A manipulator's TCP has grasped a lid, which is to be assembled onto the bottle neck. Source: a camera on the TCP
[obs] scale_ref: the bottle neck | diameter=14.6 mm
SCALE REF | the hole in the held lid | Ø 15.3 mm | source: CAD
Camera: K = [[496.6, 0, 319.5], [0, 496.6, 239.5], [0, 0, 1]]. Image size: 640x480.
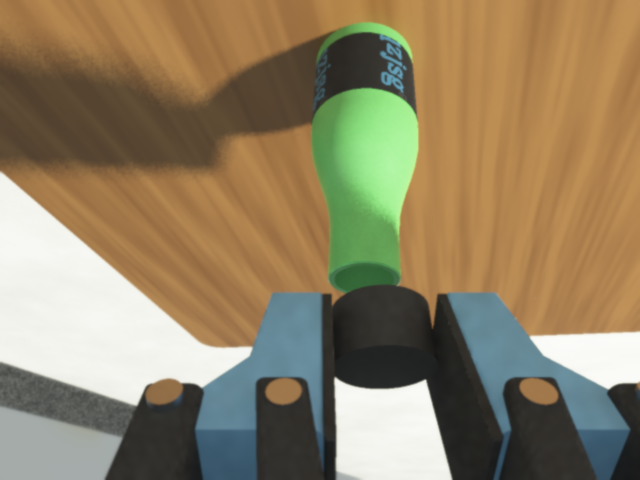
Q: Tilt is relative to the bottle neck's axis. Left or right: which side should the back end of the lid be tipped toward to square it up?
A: Left
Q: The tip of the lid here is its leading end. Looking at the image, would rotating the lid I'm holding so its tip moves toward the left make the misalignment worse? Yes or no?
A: Yes
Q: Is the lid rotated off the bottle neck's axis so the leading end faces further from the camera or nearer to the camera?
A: Further
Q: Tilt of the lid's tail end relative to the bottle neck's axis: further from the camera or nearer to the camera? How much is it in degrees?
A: Nearer, 6°
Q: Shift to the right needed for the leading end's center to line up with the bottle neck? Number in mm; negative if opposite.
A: -2.9
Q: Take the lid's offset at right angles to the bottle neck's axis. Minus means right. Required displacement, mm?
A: 2.9 mm
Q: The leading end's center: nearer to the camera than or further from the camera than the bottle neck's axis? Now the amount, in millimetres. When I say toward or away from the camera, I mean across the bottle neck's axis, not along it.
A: Further, 0.4 mm
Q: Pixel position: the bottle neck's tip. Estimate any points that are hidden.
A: [364, 280]
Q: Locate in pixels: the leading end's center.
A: [379, 310]
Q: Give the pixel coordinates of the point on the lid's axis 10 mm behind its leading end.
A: [383, 358]
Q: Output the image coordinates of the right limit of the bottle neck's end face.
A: [401, 280]
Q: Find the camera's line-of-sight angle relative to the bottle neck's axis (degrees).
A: 62°
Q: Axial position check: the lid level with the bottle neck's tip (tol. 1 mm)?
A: No
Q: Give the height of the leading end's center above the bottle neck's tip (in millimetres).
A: 6.4 mm
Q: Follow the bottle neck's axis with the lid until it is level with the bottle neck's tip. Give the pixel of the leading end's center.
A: [378, 281]
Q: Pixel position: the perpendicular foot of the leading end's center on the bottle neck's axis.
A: [364, 309]
